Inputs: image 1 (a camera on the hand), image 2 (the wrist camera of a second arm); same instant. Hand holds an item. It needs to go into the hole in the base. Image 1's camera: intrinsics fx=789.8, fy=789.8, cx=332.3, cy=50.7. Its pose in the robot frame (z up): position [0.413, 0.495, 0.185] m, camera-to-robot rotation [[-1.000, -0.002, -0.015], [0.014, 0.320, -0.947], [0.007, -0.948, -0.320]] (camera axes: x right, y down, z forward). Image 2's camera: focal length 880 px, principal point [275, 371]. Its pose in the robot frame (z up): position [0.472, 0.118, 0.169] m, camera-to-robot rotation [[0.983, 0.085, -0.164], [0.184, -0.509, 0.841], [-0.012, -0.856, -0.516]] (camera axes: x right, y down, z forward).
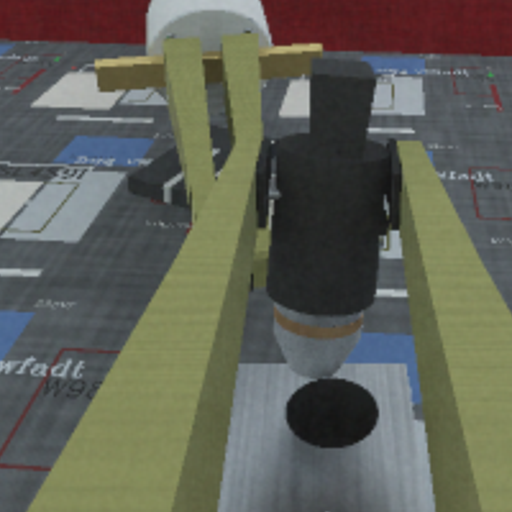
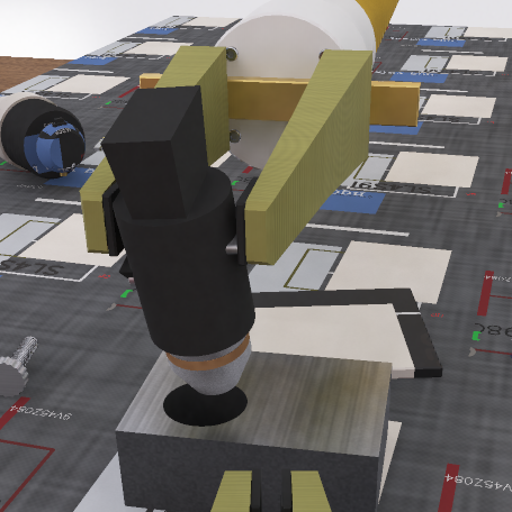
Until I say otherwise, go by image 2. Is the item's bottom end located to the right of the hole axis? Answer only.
yes
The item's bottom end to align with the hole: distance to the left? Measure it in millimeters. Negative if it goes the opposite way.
3.5
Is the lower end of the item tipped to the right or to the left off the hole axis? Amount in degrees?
8° right
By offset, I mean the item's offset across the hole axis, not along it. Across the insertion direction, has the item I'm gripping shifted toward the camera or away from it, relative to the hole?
It has shifted toward the camera.
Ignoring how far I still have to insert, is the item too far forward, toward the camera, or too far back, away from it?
It's too far forward.
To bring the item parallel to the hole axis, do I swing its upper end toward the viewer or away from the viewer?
away
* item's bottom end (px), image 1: [313, 364]
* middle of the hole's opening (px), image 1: [331, 411]
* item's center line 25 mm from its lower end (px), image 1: [322, 275]
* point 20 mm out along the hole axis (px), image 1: [332, 348]
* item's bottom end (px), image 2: [216, 378]
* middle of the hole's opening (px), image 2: [205, 402]
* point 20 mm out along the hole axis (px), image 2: [201, 343]
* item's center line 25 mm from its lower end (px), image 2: [199, 308]
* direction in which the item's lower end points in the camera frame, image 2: [0.13, 0.75, 0.65]
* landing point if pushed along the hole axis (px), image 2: [217, 412]
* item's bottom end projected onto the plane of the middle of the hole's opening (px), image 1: [313, 399]
